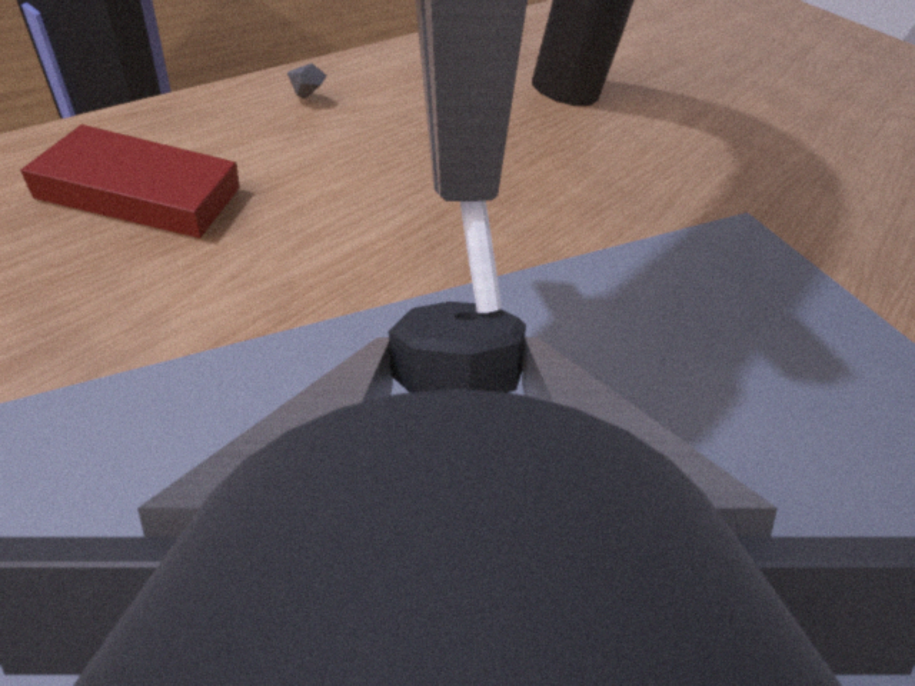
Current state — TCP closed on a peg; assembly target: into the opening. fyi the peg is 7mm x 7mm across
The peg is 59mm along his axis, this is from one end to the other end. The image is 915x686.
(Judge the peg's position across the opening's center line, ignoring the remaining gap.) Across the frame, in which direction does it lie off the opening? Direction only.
right

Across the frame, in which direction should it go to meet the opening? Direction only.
left

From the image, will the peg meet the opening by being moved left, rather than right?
Yes

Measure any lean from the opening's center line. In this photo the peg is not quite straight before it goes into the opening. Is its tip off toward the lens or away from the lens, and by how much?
Toward the lens, 11°

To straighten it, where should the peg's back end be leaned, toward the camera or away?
It should be leaned toward the camera.

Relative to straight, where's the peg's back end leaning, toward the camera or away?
It's leaning away from the camera.

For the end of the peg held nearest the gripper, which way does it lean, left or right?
left

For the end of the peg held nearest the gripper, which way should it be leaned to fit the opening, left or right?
right
